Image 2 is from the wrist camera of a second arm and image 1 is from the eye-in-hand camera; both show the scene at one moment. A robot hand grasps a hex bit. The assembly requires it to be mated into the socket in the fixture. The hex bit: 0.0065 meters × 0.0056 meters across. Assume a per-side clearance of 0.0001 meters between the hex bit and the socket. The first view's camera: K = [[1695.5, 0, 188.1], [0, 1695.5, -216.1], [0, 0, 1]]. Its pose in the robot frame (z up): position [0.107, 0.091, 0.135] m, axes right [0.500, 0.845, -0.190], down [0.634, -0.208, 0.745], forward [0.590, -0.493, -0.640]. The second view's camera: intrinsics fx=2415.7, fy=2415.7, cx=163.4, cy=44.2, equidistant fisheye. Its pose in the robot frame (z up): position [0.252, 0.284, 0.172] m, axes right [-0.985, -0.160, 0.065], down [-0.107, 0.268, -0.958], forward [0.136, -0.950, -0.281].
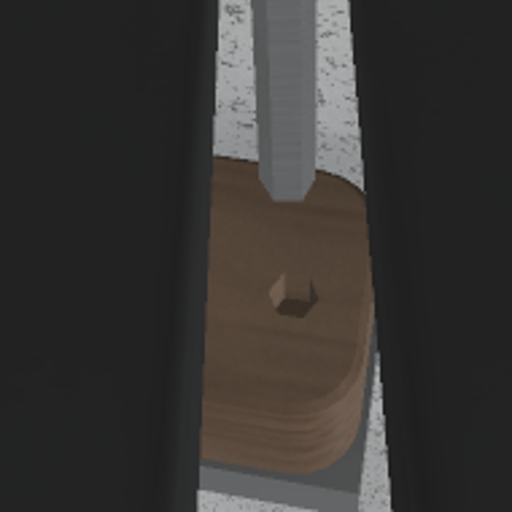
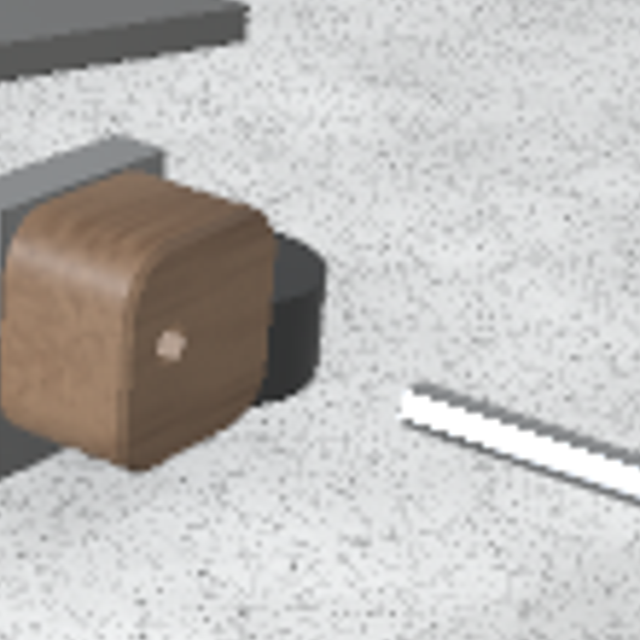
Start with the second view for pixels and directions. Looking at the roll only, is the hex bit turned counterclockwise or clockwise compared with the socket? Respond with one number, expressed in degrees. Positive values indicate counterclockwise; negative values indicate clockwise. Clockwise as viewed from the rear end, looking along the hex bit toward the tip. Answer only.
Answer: 10

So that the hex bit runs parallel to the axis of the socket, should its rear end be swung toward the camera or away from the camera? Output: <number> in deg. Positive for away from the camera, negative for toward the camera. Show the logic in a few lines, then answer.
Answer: Tip at [409, 402]
30 mm back along its center line: [612, 471]
If it were straight, that would be at [612, 471]
The difference has a component of 0.0 px toward the camera
At about 2.82 px/mm, that's 0.0 / 2.82 = 0.0 mm
Its rear end leans asin(0.0 / 30) = 0° that way
=> 0

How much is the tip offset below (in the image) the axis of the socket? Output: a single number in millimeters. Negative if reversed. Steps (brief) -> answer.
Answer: Tip at [409, 402], socket at [171, 344]
Gap along the axis ≈ 38.7 mm
Pushed straight in, it lands at [172, 321]
Its miss has a component of 22.6 px up in the image
Scale that way ≈ 7.17 px/mm
Offset = 22.6 / 7.17 = 3.2 mm
=> -3.2

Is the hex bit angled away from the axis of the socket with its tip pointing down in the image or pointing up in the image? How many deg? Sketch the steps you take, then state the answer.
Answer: Tip at [409, 402]
30 mm back along its center line: [612, 471]
If it were straight, that would be at [612, 471]
The difference has a component of 0.0 px down in the image
At about 7.98 px/mm, that's 0.0 / 7.98 = 0.0 mm
Its rear end leans asin(0.0 / 30) = 0° that way
=> 0°

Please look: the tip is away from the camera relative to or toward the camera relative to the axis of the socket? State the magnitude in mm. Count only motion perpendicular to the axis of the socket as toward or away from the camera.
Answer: 1.8 mm toward

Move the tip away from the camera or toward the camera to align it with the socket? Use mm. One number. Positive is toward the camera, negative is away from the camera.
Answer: -1.8
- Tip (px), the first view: [287, 179]
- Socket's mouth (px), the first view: [293, 295]
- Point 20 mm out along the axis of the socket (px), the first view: [292, 226]
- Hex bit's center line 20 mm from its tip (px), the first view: [285, 89]
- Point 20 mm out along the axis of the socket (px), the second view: [289, 386]
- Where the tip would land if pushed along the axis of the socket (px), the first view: [290, 320]

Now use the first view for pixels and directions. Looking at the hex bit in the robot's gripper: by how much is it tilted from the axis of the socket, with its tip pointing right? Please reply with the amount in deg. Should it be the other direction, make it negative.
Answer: 0
